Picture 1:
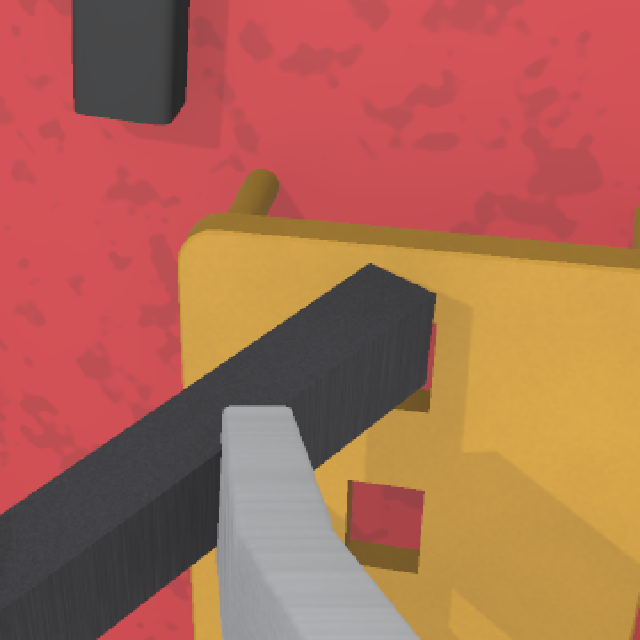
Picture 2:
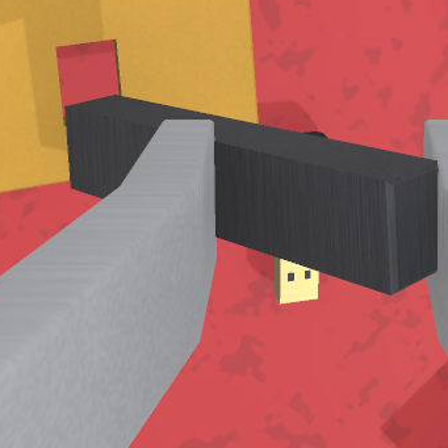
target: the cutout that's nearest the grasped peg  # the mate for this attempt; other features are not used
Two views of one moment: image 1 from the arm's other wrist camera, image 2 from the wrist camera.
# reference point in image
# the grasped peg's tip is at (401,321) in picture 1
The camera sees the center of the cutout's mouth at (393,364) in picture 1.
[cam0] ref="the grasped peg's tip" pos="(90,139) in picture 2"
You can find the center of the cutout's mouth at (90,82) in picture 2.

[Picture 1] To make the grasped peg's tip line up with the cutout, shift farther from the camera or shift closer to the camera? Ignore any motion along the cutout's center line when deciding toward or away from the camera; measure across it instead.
Farther

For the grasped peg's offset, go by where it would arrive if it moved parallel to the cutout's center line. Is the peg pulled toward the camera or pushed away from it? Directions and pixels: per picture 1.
pulled

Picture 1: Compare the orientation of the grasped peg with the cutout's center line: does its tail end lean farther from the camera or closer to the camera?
Farther

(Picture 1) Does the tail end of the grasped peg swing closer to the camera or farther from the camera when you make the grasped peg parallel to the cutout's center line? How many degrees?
Closer, 9°

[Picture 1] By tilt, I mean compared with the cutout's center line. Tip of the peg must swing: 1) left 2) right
1

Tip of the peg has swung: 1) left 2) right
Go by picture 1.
2

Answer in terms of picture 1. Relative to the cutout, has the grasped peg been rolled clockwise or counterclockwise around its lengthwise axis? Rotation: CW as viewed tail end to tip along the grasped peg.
Clockwise

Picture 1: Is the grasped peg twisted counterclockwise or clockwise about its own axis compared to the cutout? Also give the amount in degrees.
Clockwise, 3°
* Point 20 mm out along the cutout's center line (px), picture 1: (367,457)
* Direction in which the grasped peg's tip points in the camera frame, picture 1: [0.71, -0.49, 0.50]
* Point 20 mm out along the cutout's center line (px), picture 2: (102,118)
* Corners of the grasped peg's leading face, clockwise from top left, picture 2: (66,109), (109,98), (114,169), (71,182)
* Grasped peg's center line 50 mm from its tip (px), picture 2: (303,196)
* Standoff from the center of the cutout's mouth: 3.5 mm
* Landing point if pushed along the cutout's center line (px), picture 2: (88,133)
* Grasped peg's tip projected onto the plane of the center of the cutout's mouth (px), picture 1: (405,306)
